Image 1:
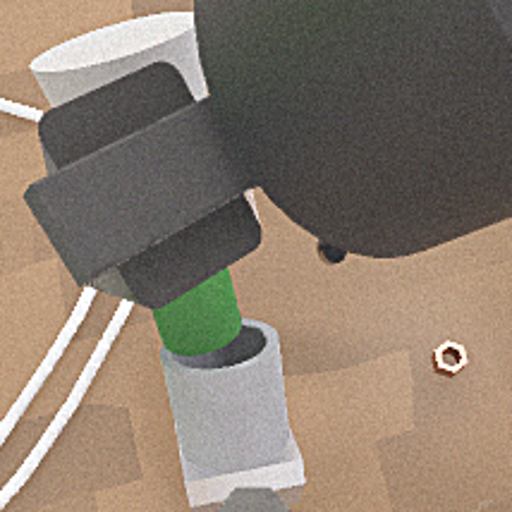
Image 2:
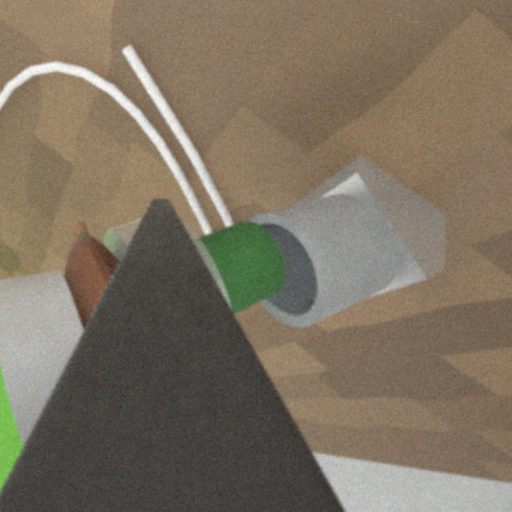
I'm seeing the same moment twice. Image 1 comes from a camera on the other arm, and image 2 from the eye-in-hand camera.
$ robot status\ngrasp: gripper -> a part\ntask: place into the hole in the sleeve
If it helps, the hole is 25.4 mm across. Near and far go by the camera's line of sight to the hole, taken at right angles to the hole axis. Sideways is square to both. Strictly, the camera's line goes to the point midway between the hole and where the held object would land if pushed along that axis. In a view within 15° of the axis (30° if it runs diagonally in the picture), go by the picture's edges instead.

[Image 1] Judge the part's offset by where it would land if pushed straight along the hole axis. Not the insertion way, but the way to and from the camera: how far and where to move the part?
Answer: 5.3 mm closer to the camera

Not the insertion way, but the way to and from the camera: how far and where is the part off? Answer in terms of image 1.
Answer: 5.3 mm too far from the camera

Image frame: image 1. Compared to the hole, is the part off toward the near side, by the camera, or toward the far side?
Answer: Toward the far side, 5.3 mm.

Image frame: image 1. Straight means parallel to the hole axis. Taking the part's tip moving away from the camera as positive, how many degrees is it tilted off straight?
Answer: 3°

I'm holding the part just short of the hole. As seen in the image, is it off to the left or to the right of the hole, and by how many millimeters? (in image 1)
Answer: To the left, 3.8 mm

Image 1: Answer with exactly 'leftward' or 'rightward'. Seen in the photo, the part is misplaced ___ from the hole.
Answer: leftward

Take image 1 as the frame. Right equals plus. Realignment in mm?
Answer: 3.8 mm

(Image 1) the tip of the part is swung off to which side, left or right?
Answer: right

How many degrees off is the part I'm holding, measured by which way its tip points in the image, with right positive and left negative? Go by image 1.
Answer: 6°

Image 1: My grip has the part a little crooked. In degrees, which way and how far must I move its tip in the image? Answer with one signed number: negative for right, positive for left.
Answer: 6°
